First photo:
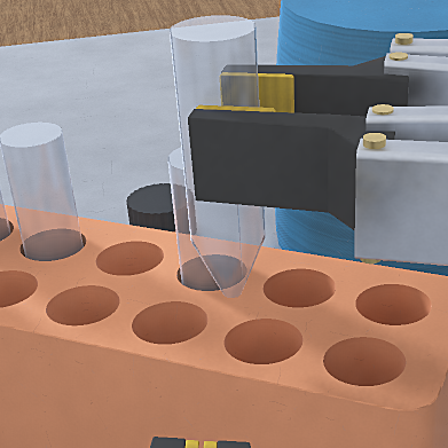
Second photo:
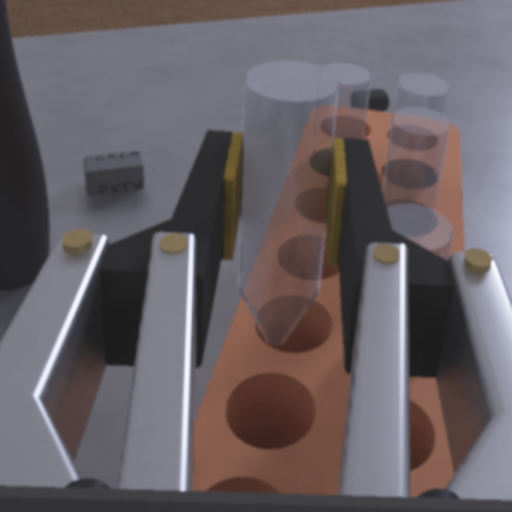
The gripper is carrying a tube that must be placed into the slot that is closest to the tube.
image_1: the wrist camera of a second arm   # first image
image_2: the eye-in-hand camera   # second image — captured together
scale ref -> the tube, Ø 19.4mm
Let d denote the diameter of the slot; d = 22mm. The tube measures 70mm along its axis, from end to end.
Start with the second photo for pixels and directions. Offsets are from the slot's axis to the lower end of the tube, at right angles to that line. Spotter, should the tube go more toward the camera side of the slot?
Yes
